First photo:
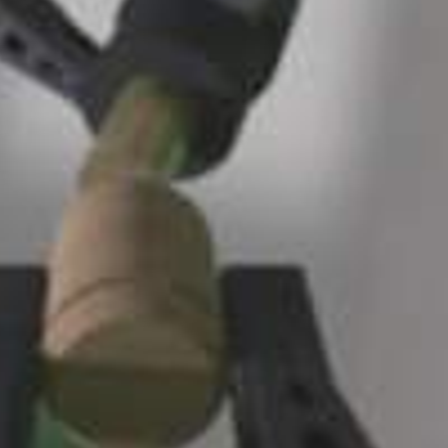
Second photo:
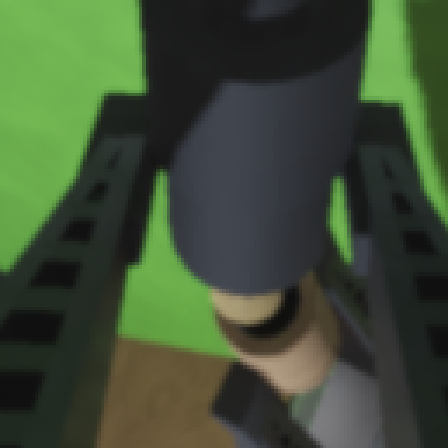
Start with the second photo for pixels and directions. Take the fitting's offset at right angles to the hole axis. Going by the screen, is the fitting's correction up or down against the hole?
The correction is up on the screen.
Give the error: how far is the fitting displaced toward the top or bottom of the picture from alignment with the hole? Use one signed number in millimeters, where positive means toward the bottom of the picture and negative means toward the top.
+3 mm
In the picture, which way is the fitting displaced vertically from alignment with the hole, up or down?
Down
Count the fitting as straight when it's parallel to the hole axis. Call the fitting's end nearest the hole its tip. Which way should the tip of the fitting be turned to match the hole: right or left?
Right
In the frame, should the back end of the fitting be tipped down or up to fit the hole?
down
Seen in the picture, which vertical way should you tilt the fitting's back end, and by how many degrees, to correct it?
Down, 11.2°
